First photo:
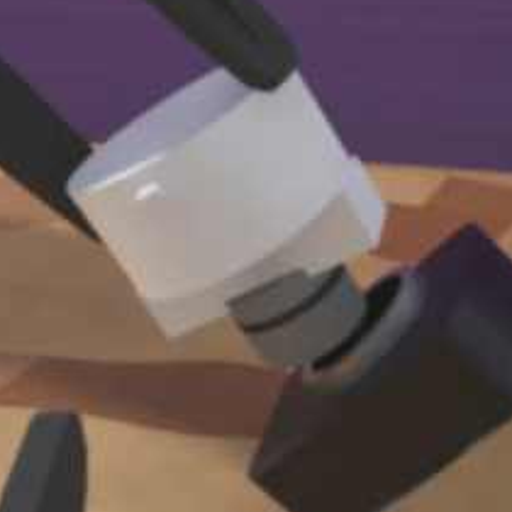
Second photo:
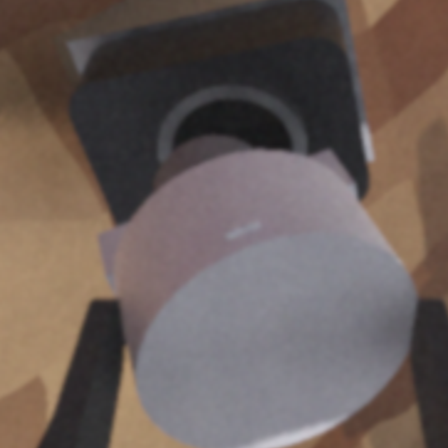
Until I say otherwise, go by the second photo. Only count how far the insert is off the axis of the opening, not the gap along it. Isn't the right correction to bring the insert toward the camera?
Yes

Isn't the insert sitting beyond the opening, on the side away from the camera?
Yes

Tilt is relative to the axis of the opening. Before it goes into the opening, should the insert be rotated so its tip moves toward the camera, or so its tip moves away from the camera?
It should be rotated so its tip moves toward the camera.

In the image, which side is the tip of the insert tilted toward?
Left

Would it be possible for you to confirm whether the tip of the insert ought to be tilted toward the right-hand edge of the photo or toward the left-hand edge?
It ought to be tilted toward the right-hand edge.

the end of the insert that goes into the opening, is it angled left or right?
left

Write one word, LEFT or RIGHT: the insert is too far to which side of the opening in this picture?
LEFT

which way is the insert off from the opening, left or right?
left

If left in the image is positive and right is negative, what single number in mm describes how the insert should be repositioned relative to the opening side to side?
-5.6 mm
